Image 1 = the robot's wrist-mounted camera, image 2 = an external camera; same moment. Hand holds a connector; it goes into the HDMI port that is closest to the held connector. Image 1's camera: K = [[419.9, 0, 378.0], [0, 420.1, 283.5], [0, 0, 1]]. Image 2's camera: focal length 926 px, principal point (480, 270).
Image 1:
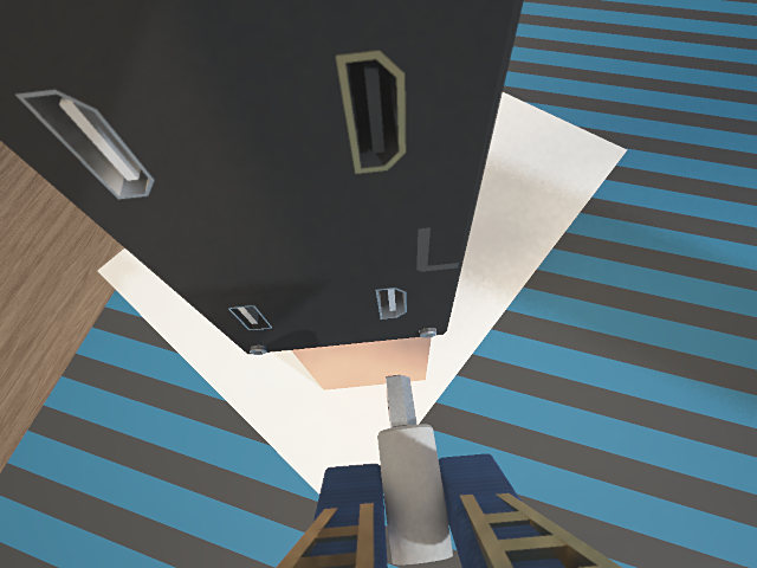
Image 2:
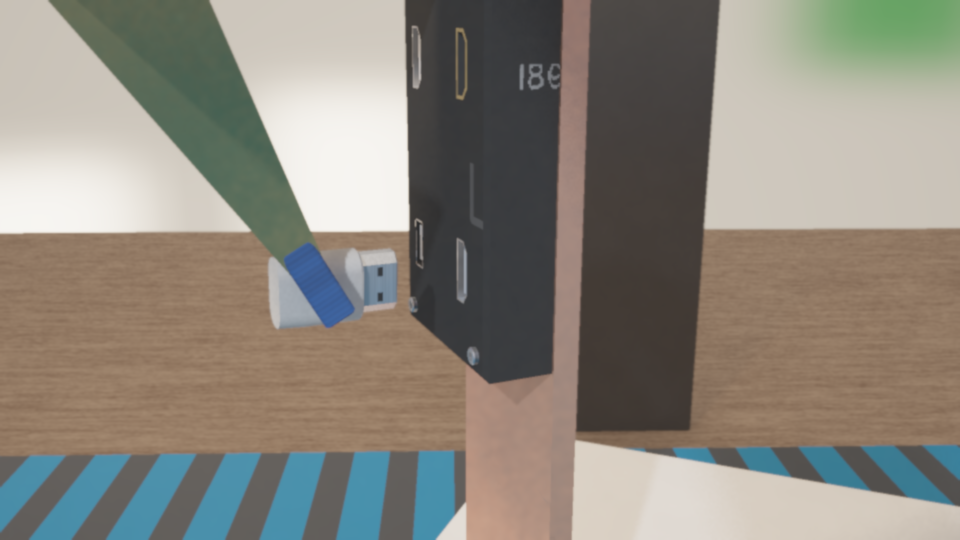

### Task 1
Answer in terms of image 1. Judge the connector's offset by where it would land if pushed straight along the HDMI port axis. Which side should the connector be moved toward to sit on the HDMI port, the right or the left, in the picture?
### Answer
right
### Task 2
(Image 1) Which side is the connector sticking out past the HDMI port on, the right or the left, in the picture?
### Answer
left
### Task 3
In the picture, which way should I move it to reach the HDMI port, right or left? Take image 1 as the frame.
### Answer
right
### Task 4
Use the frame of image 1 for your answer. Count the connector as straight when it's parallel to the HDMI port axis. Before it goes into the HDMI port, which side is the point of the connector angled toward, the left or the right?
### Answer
It's angled toward the left.
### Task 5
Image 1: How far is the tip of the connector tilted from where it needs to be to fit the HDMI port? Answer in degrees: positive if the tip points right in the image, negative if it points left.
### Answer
-2°
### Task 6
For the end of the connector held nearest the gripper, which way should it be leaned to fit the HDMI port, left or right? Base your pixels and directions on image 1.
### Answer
left
